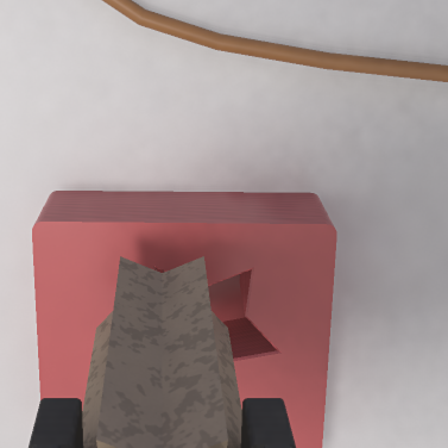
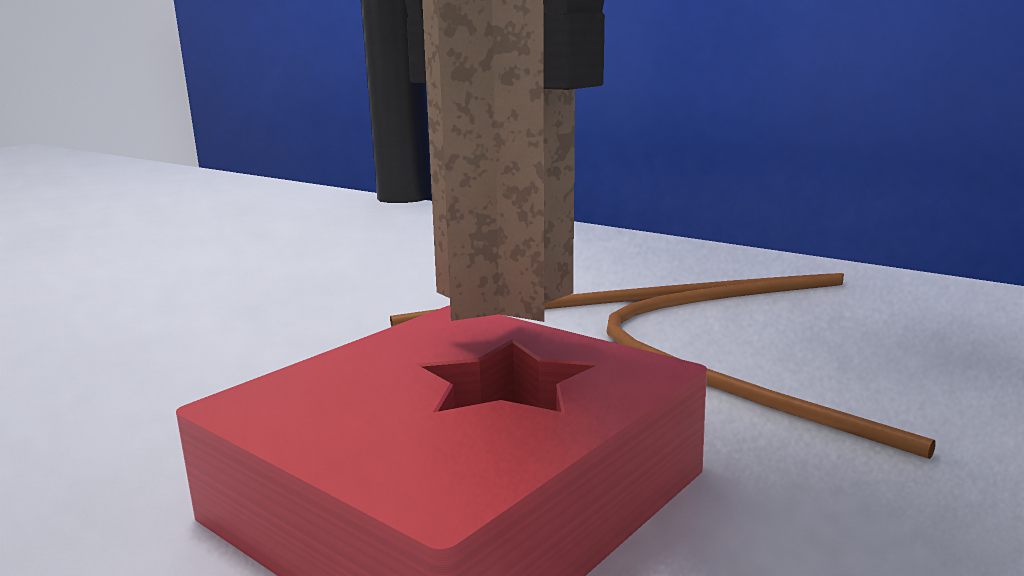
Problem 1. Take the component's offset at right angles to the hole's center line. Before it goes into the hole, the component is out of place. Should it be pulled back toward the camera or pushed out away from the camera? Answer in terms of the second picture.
Pulled back
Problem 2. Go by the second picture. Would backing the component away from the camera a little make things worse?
Yes
